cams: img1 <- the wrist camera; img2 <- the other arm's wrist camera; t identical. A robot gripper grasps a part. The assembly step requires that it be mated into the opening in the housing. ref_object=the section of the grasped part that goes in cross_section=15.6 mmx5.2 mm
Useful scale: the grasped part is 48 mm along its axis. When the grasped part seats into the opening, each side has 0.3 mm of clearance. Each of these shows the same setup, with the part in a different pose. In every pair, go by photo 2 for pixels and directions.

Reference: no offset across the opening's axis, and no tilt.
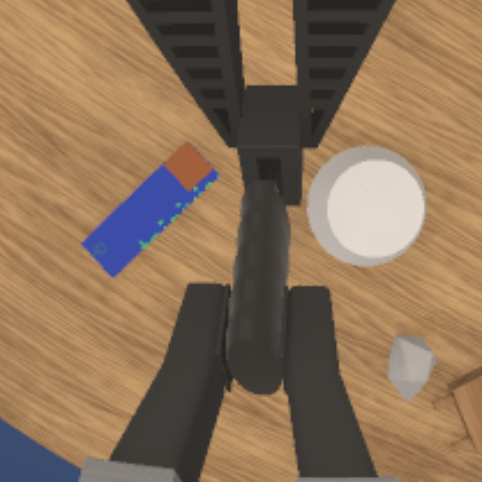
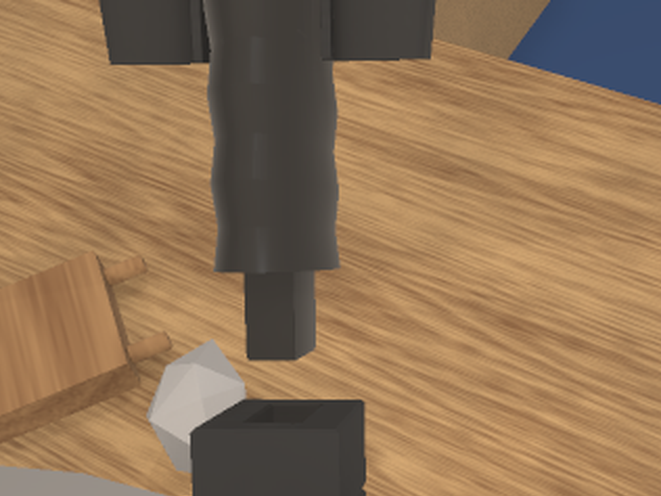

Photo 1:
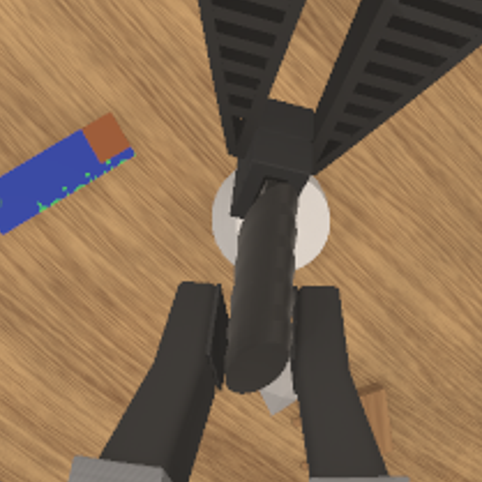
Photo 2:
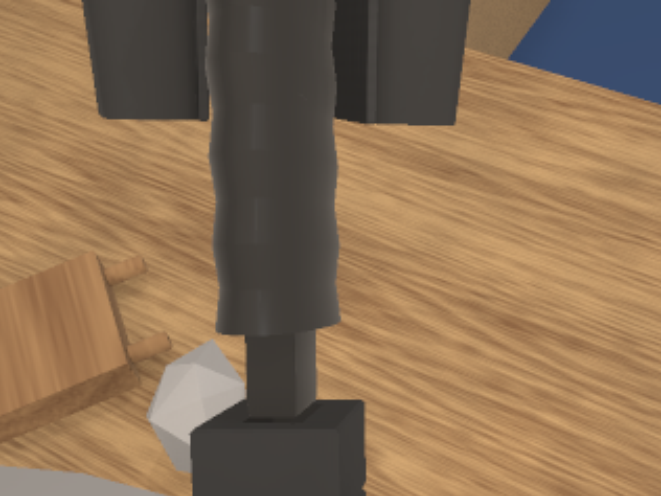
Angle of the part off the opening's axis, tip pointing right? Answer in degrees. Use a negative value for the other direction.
0.0
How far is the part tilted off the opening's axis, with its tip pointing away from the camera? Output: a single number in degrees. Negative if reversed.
0.0
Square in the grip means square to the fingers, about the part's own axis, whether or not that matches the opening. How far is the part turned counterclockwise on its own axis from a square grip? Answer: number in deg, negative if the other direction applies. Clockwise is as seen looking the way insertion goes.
-19.7
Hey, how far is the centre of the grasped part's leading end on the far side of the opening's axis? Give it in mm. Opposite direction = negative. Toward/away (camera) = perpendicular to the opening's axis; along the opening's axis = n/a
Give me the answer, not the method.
-0.3
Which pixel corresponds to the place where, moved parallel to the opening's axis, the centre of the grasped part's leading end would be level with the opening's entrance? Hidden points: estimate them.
[284, 413]
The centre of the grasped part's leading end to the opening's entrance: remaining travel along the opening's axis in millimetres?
0.5 mm

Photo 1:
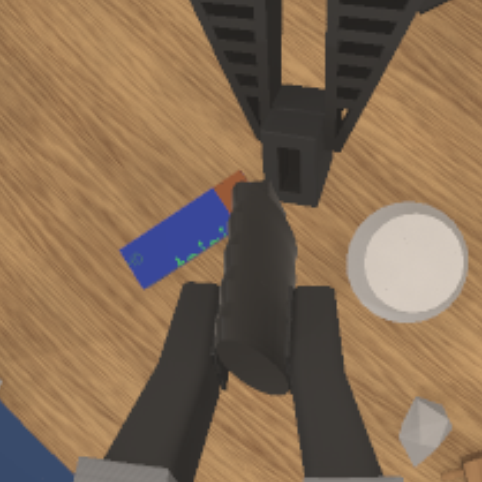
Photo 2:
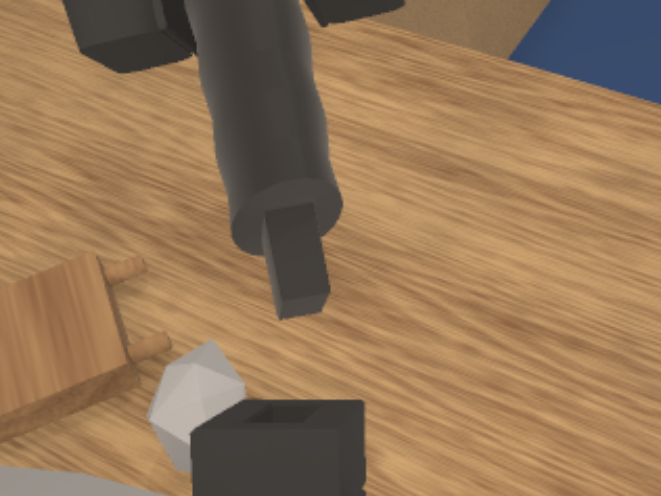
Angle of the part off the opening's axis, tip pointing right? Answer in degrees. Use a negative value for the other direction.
9.9
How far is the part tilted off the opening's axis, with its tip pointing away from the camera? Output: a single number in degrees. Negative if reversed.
-10.3
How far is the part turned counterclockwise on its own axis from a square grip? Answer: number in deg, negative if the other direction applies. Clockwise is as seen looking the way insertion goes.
12.8
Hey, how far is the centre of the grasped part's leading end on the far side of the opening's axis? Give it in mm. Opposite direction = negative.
-1.0
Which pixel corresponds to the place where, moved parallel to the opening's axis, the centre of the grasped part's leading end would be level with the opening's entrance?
[305, 413]
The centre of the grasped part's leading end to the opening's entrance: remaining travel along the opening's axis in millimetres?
11.7 mm
